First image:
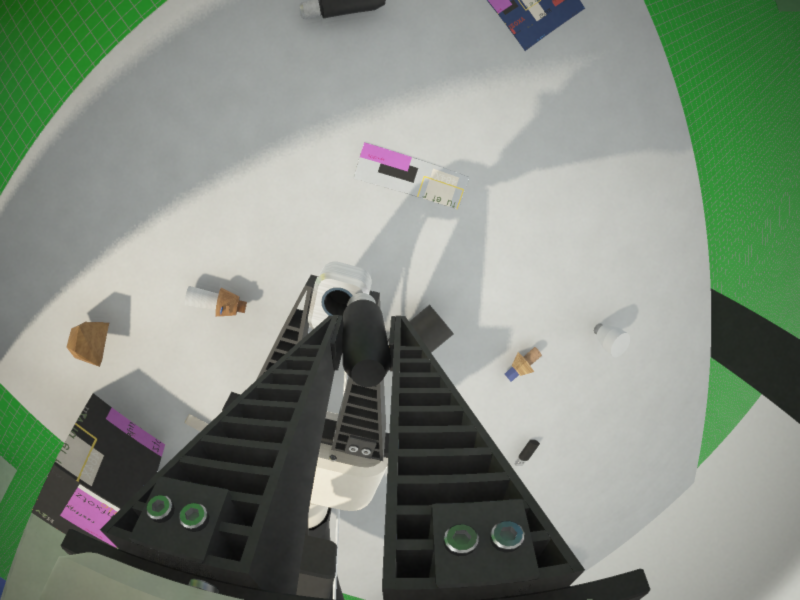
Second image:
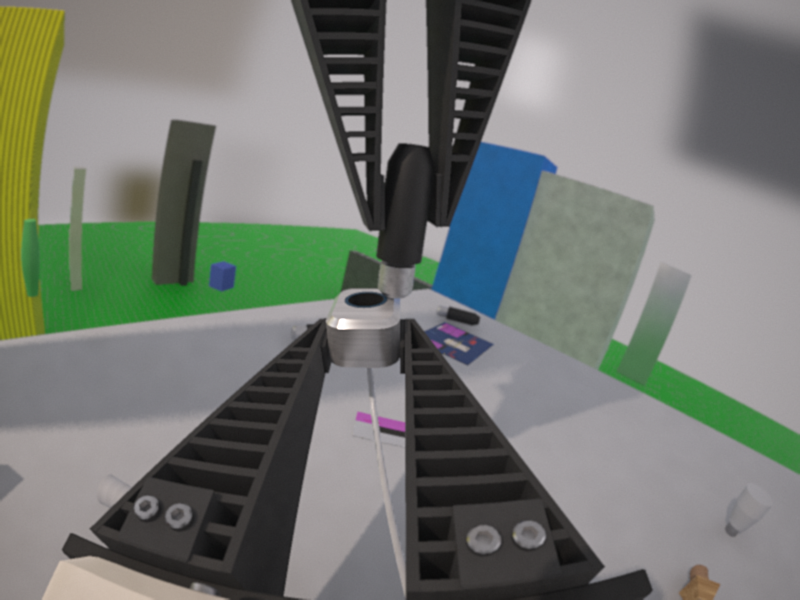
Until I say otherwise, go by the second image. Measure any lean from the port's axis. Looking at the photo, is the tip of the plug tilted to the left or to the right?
To the left.
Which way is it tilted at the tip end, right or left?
left
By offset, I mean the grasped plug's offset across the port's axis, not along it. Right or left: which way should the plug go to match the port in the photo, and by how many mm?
Left, 10.7 mm
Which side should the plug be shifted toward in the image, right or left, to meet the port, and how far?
Left, 10.7 mm
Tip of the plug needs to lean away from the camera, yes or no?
Yes
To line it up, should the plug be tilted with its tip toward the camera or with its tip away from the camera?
Tilt it 3° with its tip away from the camera.
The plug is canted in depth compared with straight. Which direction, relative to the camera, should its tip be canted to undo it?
Away from the camera
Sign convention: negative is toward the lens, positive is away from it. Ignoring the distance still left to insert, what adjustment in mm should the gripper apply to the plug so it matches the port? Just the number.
-2.3
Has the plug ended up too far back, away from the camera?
Yes
